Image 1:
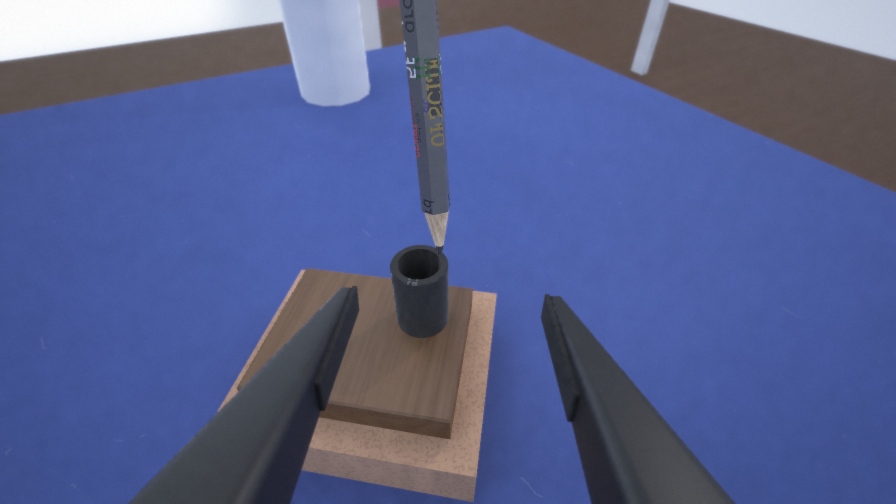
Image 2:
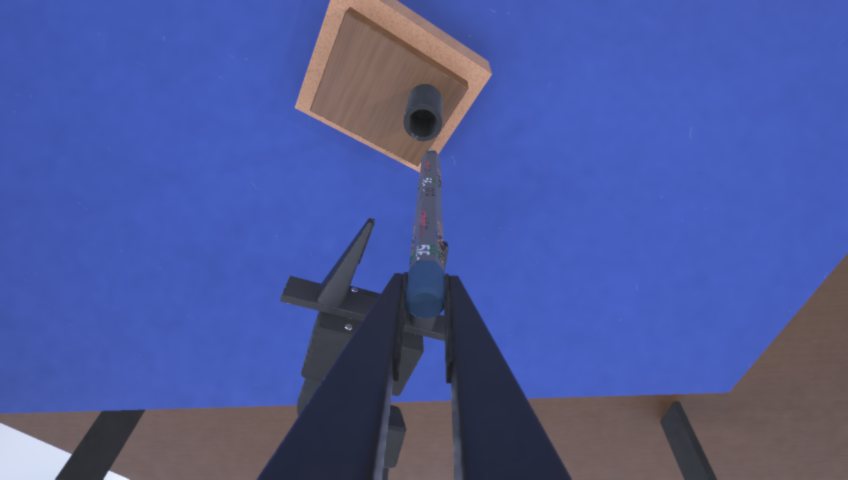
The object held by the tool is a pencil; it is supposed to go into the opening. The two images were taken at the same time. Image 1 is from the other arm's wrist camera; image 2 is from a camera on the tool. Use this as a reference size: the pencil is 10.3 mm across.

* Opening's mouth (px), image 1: (419, 263)
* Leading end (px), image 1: (440, 255)
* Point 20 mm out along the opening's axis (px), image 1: (416, 224)
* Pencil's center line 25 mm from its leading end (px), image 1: (434, 192)
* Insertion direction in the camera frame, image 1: [0.00, 0.73, 0.68]
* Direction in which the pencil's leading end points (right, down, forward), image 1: [0.06, 0.85, 0.52]
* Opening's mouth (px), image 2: (422, 123)
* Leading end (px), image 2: (431, 148)
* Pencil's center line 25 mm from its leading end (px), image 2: (430, 161)
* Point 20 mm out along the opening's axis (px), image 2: (421, 139)
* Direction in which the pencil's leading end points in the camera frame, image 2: [0.03, -0.50, 0.87]
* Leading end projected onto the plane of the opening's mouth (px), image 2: (431, 139)
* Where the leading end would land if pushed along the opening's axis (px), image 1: (440, 277)

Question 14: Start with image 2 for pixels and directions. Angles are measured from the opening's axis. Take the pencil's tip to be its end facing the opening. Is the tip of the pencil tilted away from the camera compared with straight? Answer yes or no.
yes

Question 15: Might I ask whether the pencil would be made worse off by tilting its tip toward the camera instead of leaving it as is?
No

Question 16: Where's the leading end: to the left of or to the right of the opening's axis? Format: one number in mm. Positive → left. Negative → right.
-6

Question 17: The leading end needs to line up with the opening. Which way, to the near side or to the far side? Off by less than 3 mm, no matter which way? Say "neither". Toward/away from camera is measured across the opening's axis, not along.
Near side

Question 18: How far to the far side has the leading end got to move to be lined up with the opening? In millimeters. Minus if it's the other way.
-10

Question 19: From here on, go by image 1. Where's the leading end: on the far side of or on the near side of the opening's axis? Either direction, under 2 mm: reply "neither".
Near side

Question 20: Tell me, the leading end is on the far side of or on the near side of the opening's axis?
Near side
